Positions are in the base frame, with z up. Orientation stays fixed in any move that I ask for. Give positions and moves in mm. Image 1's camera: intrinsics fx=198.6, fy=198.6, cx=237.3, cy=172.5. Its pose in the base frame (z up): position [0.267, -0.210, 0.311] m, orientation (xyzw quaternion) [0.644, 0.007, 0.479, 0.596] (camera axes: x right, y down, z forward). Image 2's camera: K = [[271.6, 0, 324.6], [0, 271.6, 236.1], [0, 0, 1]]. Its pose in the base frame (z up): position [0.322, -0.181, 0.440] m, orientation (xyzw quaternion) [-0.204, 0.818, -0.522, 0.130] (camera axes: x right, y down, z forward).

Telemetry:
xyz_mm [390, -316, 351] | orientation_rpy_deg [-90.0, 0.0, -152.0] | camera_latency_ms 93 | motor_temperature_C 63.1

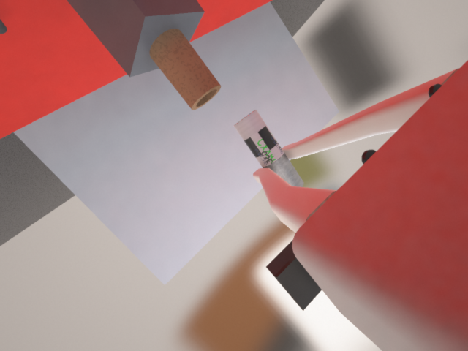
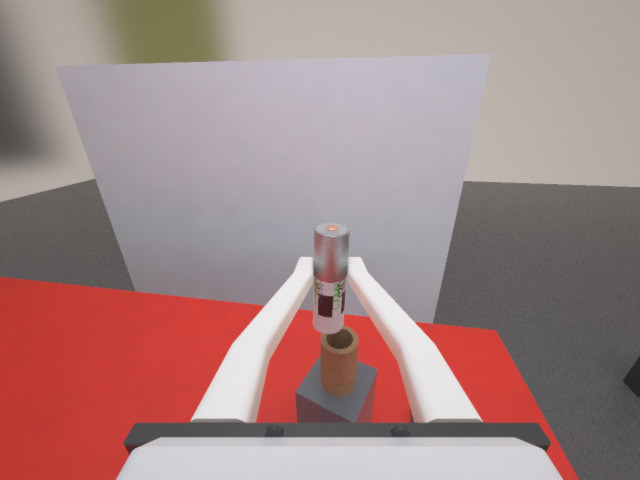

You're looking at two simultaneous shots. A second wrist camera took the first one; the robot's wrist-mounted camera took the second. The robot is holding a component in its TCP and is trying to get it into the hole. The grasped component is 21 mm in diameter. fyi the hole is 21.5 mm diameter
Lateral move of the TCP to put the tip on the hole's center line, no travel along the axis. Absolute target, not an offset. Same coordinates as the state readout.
[390, -336, 351]
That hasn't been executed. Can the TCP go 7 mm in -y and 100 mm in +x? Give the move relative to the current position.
[100, -7, 0]
